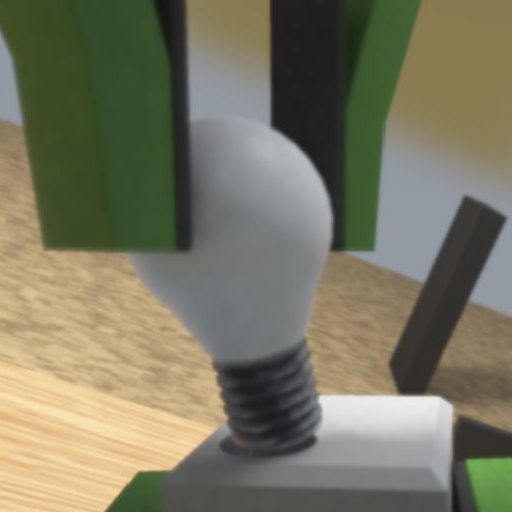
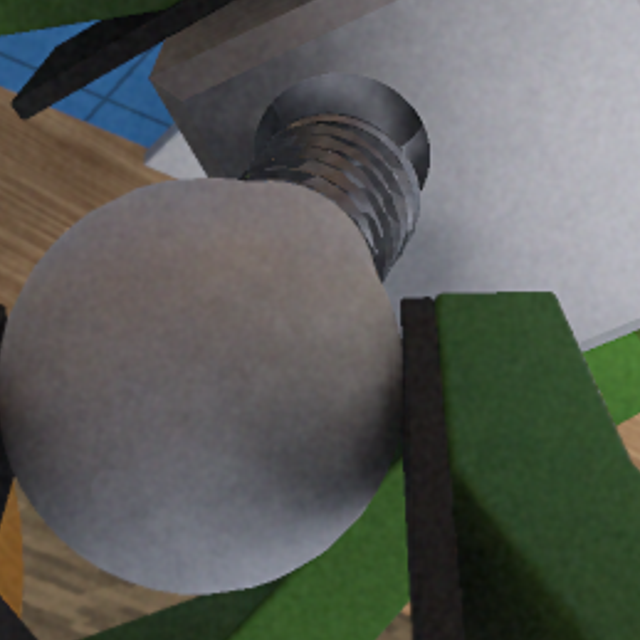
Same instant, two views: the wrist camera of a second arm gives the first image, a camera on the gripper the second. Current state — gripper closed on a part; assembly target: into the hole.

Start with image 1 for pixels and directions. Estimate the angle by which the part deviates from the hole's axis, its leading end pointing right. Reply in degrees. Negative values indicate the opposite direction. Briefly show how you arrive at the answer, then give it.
Leading end at (278, 428)
30 mm back along its center line: (220, 189)
If it were straight, that would be at (266, 181)
The difference has a component of 45.2 px left
At about 9.01 px/mm, that's 45.2 / 9.01 = 5.0 mm
Its back end leans asin(5.0 / 30) = 10° that way, so its leading end points right
Final answer: 10

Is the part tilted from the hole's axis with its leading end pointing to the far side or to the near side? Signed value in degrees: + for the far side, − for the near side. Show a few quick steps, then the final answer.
If it were straight, the part would be seen about 73° from end-on
It's seen about 63° from end-on
Its back end leans 73 - 63 = 10° to the near side, so its leading end points to the far side
Final answer: 10

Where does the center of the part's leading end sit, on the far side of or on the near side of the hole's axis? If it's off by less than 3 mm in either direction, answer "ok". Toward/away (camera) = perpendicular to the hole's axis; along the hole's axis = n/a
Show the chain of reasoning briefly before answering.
Image 1: leading end at (278, 428), hole at (268, 441)
Image 2: leading end at (341, 188), hole at (341, 154)
Let g be the gap along the axis, d the offset away from image 1's camera, and s the offset to the right in image 1
s ≈ 1.3 mm
In image 1 it looks 1.5 mm out along the axis: 0.95 g + 0.31 d = 1.5
In image 2 it looks 2.3 mm out along the axis: 0.43 g - 0.7 d + 0.57 s = 2.3
Solving: g = 1.9 mm, d = -1.0 mm
Final answer: ok
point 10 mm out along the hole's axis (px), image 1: (264, 364)
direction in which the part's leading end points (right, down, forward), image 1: [0.16, 0.91, 0.39]
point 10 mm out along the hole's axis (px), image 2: (332, 220)
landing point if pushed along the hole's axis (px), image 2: (343, 175)
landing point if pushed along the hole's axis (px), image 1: (279, 443)
